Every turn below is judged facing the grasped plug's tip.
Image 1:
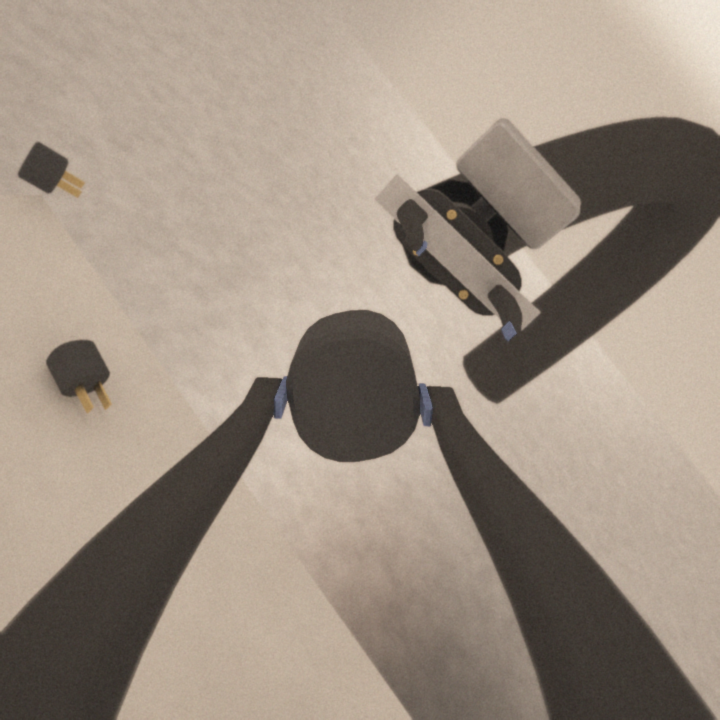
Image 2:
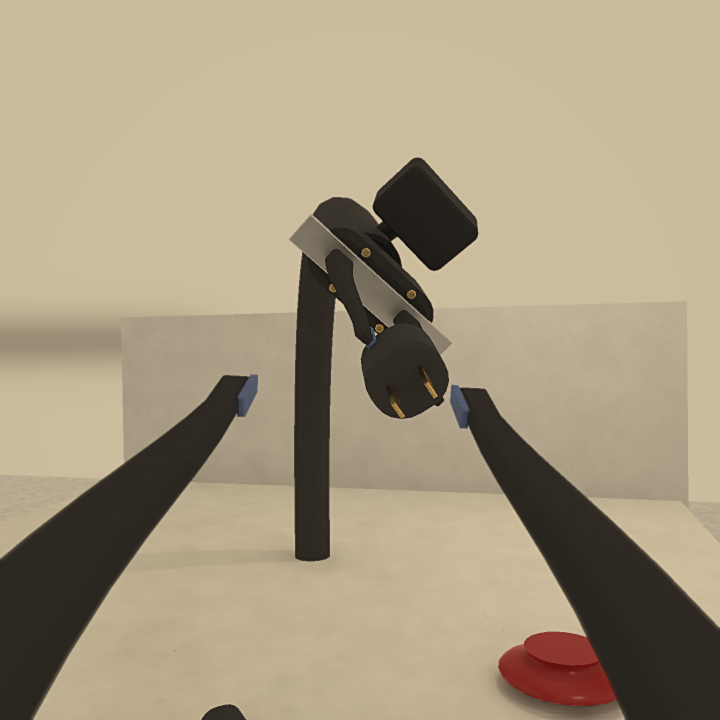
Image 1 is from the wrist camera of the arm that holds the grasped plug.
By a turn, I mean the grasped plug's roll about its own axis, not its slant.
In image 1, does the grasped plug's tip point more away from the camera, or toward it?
away
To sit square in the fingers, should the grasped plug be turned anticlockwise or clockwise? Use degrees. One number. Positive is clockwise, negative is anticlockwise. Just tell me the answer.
-14
